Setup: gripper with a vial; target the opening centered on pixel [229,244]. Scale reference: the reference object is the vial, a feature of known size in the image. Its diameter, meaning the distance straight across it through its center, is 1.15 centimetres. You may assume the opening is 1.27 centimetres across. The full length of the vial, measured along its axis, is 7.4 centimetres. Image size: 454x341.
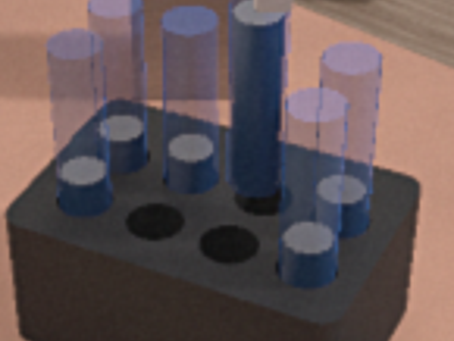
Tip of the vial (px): [255, 182]
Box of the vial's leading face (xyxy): [229, 167, 280, 197]
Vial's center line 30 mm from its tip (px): [258, 61]
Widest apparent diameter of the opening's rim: 61 px
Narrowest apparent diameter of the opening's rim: 39 px
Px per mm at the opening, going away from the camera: 3.1
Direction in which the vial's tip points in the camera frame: [0.10, 0.76, 0.64]
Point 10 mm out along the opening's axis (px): [229, 207]
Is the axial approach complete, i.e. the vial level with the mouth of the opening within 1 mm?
No
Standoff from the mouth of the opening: 10.2 mm
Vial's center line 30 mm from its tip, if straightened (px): [258, 61]
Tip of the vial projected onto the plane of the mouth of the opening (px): [253, 220]
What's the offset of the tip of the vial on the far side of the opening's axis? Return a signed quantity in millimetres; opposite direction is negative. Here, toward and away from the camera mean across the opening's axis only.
8.2
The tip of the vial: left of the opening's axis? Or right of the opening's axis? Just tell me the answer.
Right
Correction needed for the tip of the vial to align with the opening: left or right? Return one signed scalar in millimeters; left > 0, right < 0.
5.1
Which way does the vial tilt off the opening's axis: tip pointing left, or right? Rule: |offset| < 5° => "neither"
neither
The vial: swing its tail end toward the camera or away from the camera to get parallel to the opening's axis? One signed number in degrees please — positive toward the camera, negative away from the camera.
0.0
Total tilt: 0.0°
